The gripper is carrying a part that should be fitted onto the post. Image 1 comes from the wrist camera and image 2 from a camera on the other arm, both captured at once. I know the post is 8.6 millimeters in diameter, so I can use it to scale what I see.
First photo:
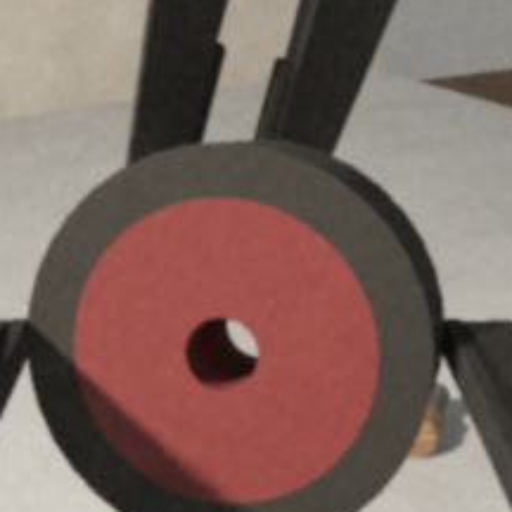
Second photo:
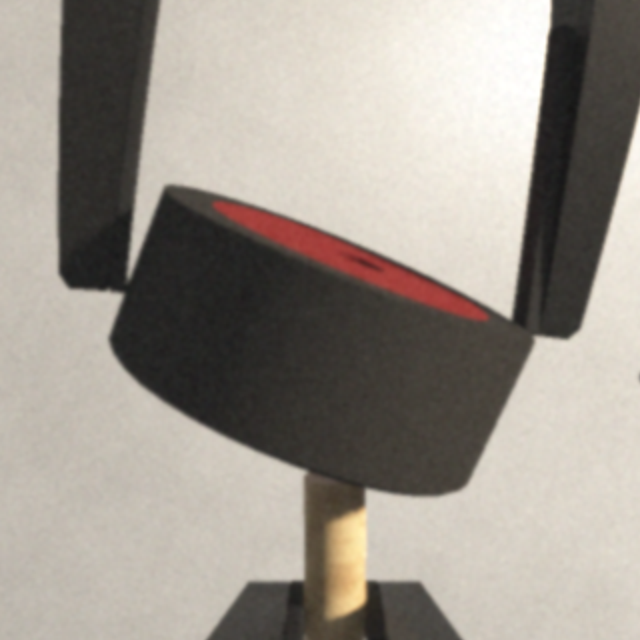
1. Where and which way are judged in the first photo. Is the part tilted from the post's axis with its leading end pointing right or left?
Right

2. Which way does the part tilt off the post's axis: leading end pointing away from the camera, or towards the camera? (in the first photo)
Away

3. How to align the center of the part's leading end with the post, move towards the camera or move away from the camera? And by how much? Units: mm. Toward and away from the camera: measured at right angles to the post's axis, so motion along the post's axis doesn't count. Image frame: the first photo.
Towards, 3 mm

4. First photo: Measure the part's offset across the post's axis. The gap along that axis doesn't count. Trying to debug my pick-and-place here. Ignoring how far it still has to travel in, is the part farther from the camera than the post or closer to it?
Farther
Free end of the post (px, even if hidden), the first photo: [209, 298]
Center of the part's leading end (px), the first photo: [259, 324]
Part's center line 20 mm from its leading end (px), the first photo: [223, 353]
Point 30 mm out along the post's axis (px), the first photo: [233, 376]
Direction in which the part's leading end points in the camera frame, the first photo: [0.23, -0.07, 0.97]
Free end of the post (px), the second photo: [334, 476]
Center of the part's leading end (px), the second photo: [290, 404]
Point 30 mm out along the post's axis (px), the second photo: [335, 252]
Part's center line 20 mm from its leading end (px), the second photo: [349, 264]
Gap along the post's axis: 10 mm
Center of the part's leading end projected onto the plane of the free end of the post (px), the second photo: [291, 478]
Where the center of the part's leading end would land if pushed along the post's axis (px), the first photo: [249, 301]
